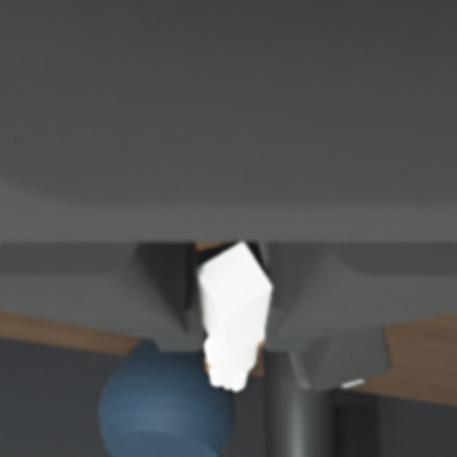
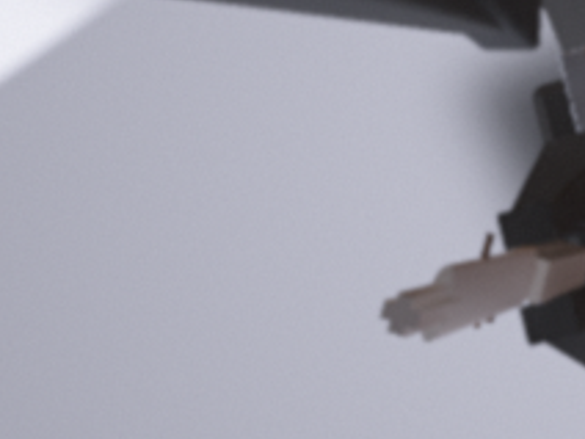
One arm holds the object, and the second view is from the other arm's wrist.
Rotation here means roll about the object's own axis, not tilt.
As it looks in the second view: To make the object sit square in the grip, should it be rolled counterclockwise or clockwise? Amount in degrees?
Counterclockwise, 31.1°
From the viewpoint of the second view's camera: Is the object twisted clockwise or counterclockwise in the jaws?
Clockwise
